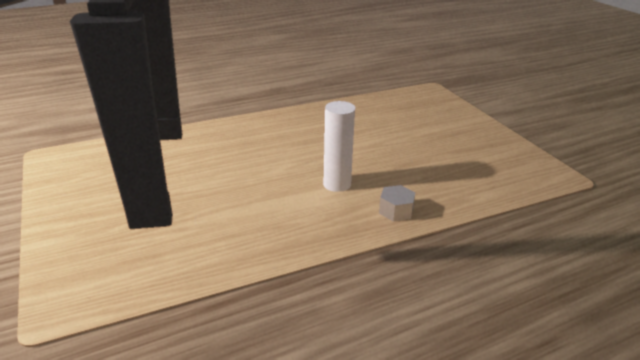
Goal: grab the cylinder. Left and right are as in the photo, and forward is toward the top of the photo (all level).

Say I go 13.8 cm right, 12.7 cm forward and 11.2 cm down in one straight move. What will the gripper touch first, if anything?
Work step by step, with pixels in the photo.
Path of the gripper's tip: (159, 174) to (353, 205)
Height above the table: 11.4 cm to 0.2 cm
After 17.1 cm, a finger hits the cylinder at (326, 109).
Answer: The cylinder
